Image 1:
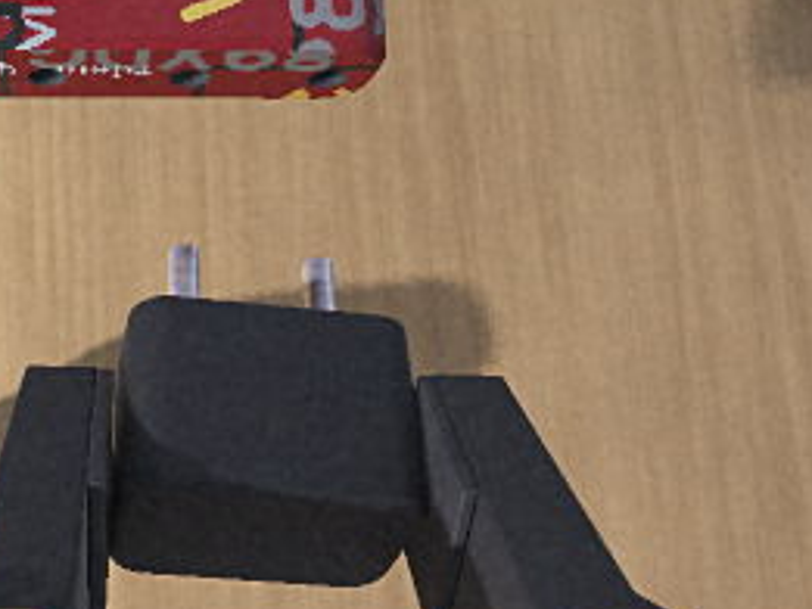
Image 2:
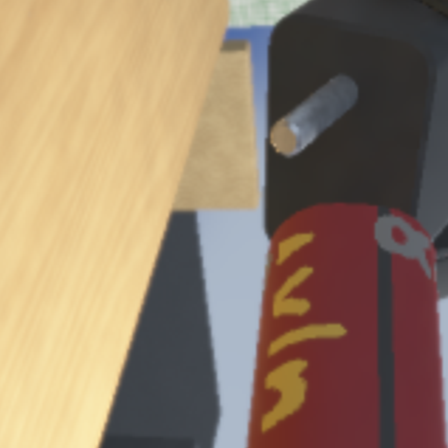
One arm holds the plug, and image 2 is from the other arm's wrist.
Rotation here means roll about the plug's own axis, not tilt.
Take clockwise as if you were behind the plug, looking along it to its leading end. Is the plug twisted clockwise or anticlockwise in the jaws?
clockwise
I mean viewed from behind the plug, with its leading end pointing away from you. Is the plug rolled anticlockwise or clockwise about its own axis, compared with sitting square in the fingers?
clockwise
